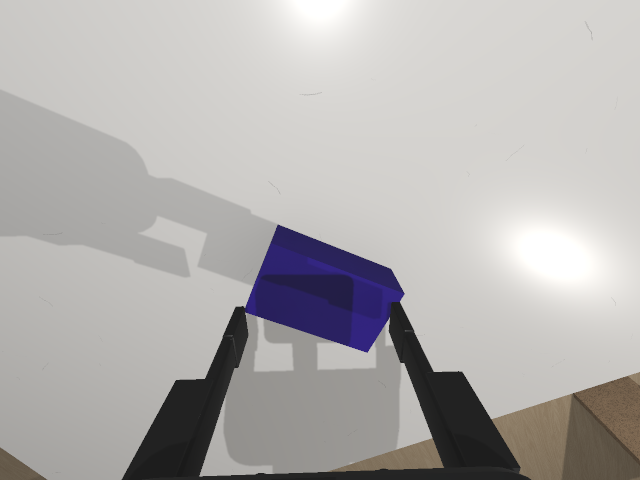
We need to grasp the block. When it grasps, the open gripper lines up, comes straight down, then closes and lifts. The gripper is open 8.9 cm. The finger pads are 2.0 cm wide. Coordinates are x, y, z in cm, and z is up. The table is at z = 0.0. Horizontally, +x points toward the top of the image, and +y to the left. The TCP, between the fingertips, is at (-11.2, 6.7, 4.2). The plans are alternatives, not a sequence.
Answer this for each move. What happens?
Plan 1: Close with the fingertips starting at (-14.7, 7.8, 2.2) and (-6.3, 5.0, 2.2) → It's held firmly, and lifts cleanly.
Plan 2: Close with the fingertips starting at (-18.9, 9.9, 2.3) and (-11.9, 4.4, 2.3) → A finger hits the block on the way in.
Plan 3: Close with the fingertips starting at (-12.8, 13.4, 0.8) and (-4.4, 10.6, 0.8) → The fingers miss it, and close on air.
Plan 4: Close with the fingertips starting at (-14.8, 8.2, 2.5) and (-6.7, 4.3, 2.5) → It's held firmly, and lifts cleanly.
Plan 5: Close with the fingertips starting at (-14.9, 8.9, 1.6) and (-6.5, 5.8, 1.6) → It's held firmly, and lifts cleanly.
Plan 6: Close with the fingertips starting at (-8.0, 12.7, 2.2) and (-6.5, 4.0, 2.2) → It slips out as the fingers close.
